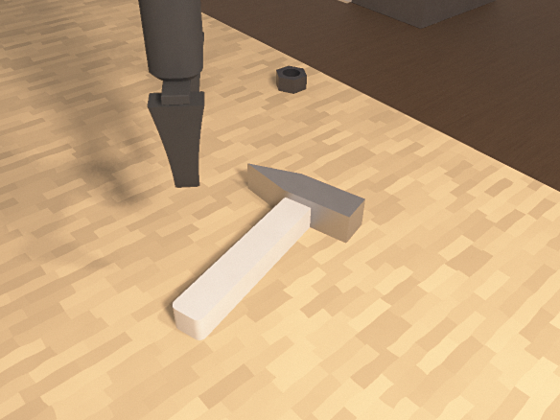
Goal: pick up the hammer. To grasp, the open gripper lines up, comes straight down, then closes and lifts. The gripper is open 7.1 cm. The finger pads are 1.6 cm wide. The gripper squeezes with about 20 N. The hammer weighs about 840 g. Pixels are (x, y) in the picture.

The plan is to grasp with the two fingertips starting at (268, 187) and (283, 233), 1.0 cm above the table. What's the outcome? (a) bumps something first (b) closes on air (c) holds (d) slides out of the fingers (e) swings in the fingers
a
